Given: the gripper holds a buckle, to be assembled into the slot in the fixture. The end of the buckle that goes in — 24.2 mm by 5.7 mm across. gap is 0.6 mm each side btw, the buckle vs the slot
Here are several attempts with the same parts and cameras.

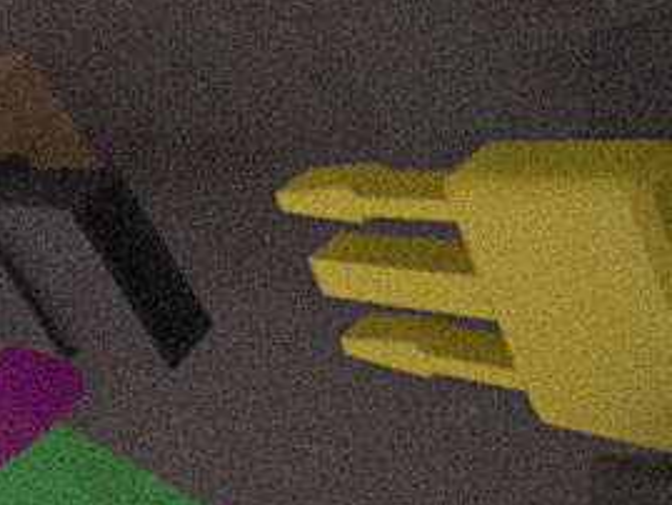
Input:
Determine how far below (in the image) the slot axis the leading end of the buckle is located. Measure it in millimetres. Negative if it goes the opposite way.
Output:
-3.4
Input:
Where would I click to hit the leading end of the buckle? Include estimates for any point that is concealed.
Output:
(328, 262)
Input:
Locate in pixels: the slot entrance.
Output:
(144, 270)
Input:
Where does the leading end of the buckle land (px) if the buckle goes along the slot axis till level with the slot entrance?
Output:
(167, 247)

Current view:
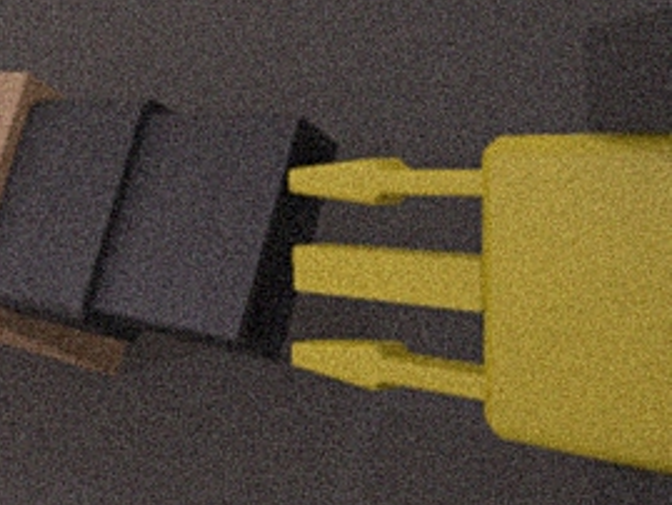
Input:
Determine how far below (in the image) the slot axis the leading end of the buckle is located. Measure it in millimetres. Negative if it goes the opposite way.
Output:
+2.8
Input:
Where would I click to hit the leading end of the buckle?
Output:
(307, 266)
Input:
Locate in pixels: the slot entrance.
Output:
(288, 239)
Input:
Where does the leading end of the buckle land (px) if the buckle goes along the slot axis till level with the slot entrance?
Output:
(265, 260)

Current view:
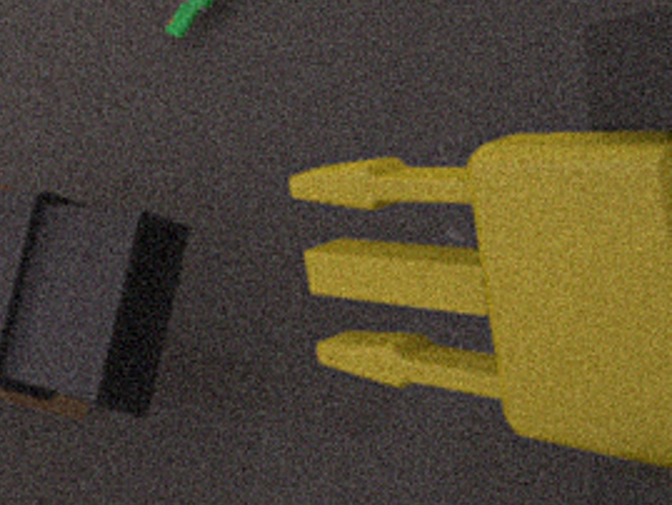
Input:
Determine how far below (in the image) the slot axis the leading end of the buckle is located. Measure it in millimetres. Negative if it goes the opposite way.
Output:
-9.2
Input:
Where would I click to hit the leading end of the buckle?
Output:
(321, 265)
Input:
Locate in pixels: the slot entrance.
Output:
(143, 314)
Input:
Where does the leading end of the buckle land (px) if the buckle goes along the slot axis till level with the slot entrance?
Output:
(132, 246)

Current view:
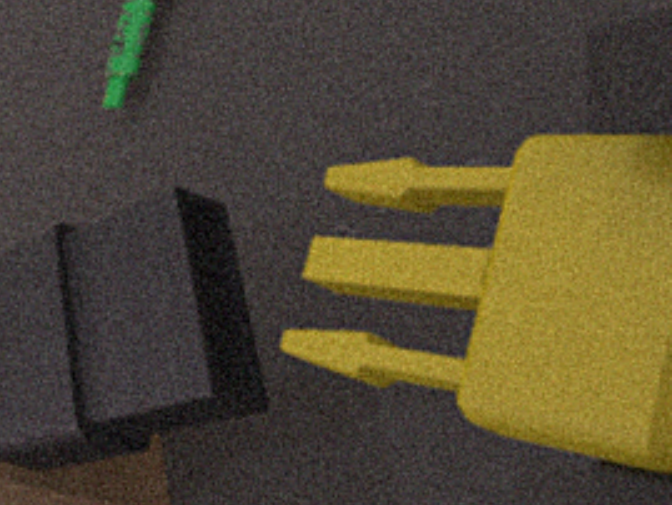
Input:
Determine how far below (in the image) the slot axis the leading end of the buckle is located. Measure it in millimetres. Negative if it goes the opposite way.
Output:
+0.4
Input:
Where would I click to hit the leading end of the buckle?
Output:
(321, 264)
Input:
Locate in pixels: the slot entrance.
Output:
(219, 293)
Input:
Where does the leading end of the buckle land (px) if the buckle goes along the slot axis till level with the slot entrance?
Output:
(212, 299)

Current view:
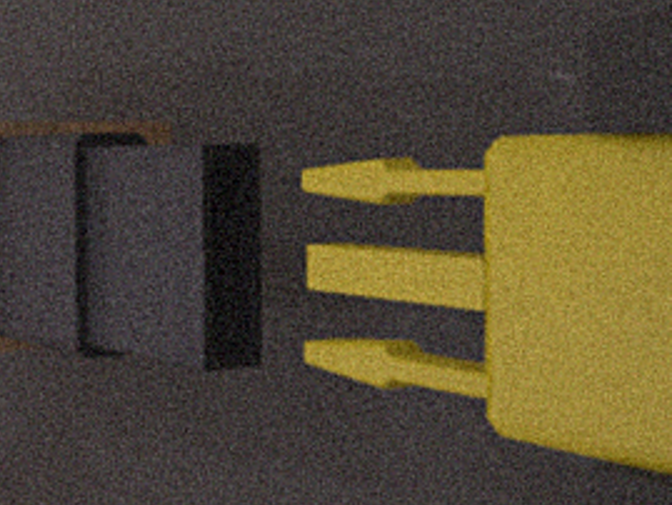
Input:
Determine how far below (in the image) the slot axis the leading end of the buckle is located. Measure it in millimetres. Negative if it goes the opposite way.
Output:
0.0
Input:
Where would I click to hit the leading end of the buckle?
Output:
(321, 265)
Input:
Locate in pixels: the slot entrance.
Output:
(232, 256)
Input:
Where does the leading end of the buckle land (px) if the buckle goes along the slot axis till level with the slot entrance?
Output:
(232, 256)
